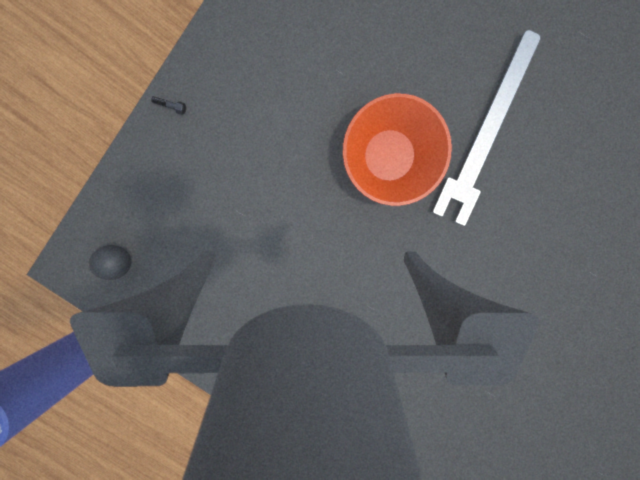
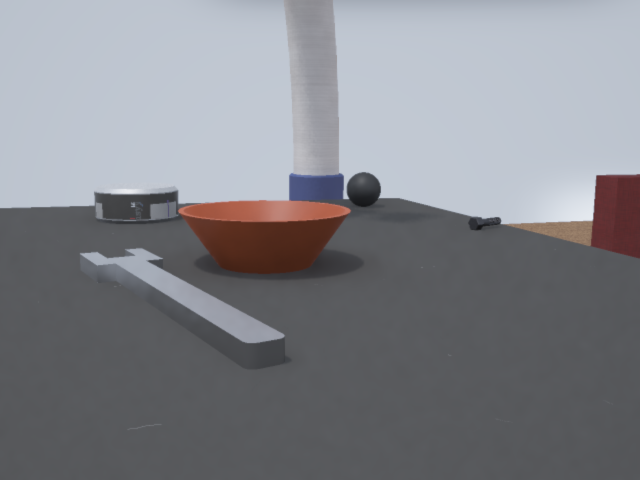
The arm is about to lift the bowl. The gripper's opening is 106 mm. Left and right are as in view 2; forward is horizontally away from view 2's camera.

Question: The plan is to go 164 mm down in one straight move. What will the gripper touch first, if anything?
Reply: Nothing
